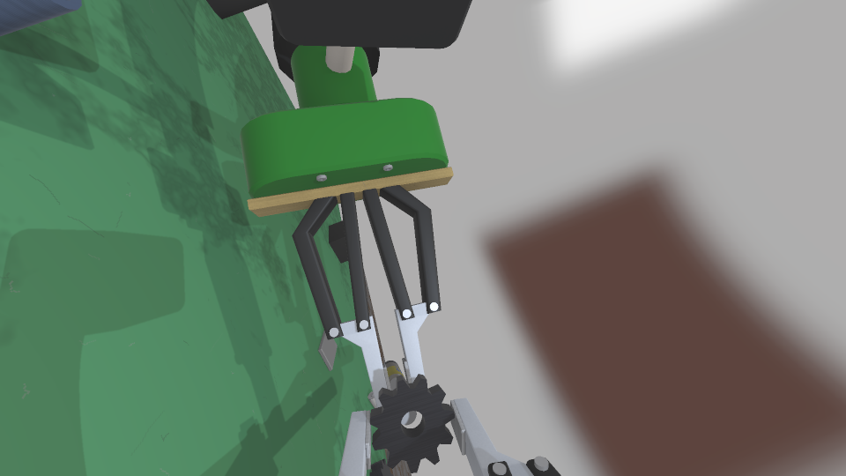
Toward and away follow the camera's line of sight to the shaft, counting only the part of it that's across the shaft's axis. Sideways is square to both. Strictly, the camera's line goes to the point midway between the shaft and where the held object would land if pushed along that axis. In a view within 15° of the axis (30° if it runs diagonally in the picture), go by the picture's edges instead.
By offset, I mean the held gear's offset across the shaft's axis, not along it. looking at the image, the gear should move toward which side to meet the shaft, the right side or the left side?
the left side
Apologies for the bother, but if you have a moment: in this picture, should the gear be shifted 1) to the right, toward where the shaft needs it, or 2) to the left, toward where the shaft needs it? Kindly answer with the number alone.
2
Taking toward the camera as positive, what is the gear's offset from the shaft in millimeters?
-1.0 mm
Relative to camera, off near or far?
Far
